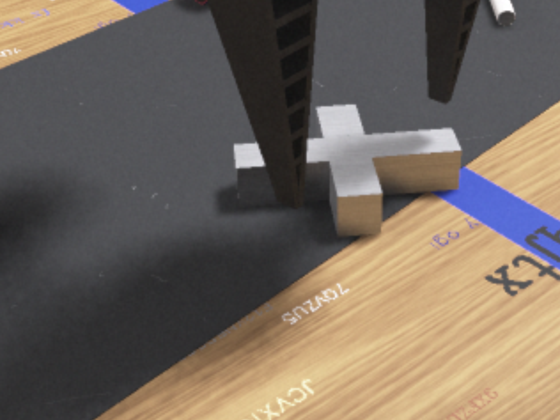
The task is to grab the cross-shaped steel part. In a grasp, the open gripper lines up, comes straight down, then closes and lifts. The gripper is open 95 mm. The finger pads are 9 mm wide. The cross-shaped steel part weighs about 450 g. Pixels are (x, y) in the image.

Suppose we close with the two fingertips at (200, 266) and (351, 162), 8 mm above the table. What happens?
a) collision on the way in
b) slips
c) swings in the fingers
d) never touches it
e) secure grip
a
